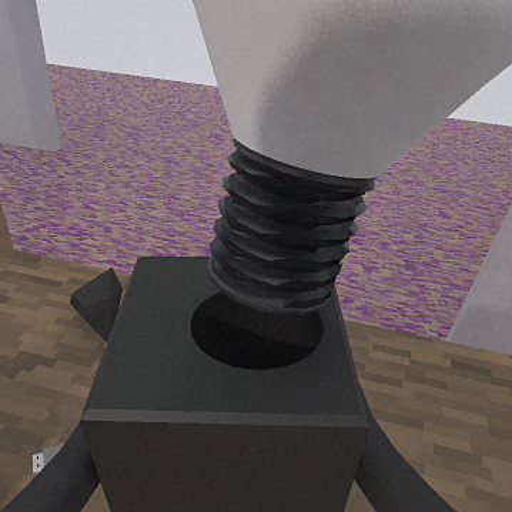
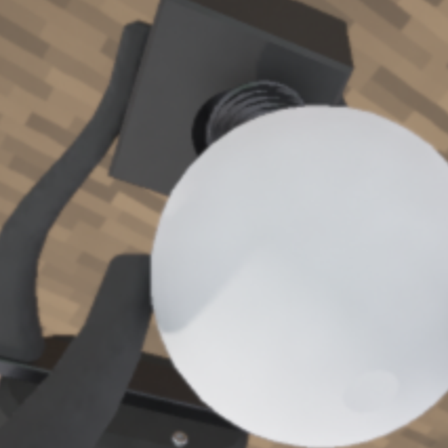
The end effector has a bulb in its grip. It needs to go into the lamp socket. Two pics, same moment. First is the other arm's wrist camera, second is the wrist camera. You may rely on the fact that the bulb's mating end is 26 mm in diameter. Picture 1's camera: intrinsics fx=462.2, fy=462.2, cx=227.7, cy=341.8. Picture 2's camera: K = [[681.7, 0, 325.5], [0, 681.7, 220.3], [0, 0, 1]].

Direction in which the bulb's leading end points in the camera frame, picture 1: [-0.21, 0.79, 0.58]
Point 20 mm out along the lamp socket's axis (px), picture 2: (238, 177)
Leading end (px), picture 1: (267, 282)
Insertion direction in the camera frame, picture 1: [0.01, 0.75, 0.66]
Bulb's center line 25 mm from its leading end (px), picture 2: (281, 178)
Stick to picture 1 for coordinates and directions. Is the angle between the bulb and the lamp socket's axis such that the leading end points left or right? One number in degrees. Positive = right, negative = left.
-12
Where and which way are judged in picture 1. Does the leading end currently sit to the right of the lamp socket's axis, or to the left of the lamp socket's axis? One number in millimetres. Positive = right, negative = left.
1.8
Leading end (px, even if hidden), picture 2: (260, 129)
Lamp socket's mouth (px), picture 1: (256, 323)
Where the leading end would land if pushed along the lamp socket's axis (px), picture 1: (266, 304)
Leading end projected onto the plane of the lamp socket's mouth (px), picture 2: (261, 119)
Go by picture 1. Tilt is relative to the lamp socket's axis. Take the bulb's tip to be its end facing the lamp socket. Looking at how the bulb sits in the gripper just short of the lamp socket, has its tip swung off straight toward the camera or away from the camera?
Its tip has swung 6° toward the camera.
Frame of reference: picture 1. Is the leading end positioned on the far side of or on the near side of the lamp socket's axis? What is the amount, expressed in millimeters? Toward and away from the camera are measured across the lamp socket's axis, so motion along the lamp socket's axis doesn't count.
6.5 mm to the far side
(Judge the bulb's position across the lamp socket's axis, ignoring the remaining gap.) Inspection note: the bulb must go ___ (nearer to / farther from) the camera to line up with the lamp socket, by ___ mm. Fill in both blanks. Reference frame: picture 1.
Nearer to, 6.5 mm
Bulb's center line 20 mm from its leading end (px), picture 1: (296, 184)
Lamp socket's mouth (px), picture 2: (244, 138)
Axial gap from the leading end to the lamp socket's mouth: 5.5 mm
